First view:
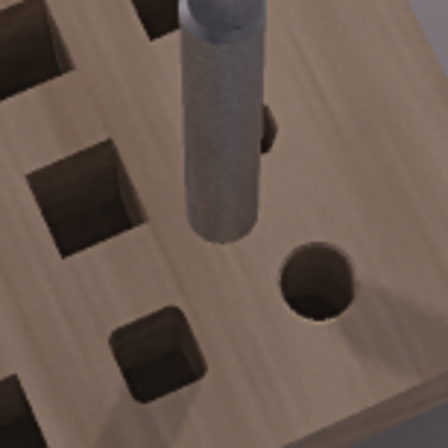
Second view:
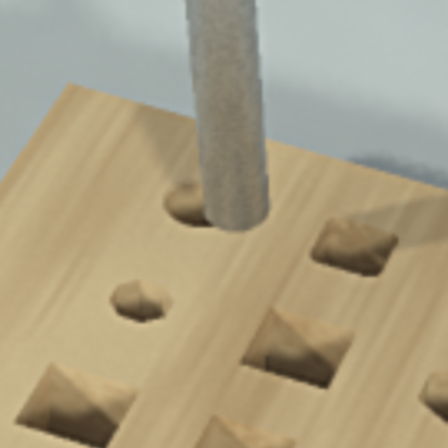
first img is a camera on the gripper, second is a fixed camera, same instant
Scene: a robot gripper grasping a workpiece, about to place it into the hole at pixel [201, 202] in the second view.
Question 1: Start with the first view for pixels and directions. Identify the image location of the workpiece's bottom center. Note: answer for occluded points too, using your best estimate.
(222, 214)
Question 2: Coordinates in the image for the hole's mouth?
(318, 282)
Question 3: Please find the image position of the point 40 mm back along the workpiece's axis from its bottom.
(222, 34)
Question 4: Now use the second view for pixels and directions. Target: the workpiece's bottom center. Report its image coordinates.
(237, 212)
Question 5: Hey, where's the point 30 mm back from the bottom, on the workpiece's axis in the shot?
(224, 47)
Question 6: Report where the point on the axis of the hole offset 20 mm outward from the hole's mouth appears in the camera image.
(210, 85)
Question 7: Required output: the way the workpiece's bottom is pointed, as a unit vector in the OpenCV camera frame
[0.08, 0.65, 0.75]
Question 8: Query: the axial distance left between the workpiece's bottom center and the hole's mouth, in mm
9.3 mm
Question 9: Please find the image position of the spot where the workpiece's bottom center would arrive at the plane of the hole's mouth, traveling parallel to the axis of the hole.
(232, 266)
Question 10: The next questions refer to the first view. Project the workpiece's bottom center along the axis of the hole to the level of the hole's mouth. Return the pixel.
(221, 235)
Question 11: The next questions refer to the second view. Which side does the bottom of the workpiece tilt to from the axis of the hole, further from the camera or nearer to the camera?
Further
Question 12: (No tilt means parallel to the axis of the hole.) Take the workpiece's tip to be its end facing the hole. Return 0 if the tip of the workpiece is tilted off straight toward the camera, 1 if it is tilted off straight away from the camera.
1
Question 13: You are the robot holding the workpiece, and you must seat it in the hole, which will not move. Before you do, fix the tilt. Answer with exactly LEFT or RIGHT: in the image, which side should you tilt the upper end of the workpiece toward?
RIGHT
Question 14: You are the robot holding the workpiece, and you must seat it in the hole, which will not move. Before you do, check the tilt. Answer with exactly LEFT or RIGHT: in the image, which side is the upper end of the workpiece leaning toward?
LEFT
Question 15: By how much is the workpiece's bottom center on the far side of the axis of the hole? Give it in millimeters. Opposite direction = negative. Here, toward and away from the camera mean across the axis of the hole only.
-12.3
